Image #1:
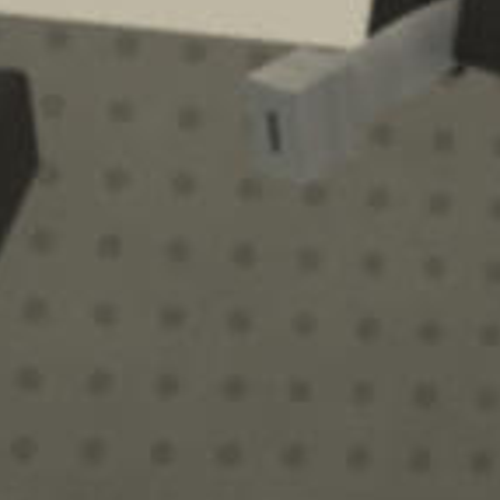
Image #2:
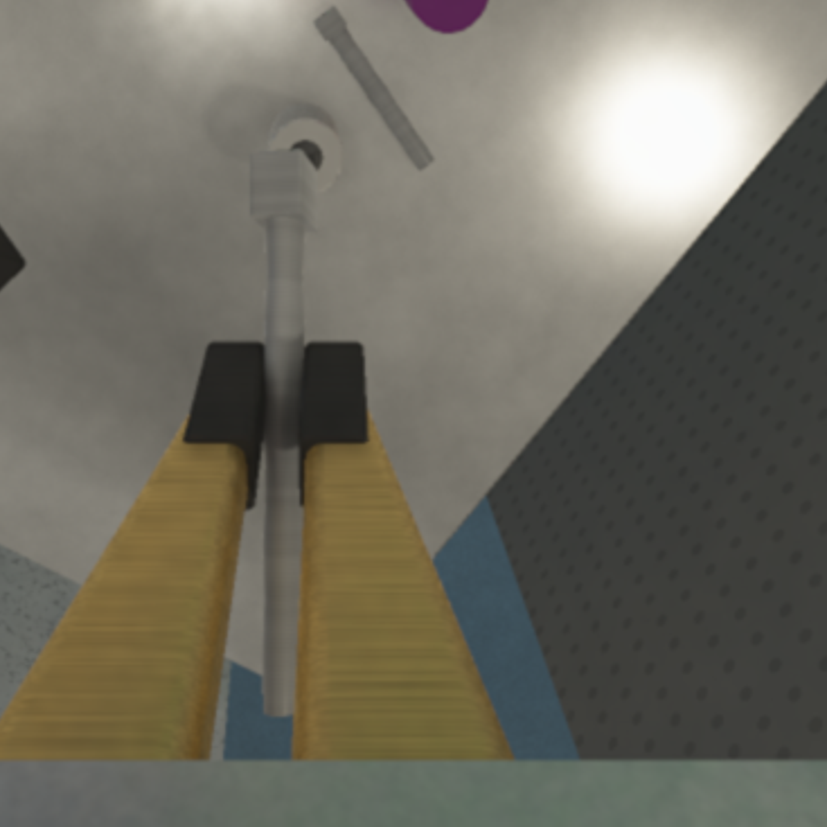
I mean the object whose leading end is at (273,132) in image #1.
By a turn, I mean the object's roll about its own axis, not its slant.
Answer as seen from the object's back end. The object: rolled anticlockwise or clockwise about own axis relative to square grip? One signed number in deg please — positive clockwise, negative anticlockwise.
-11.3
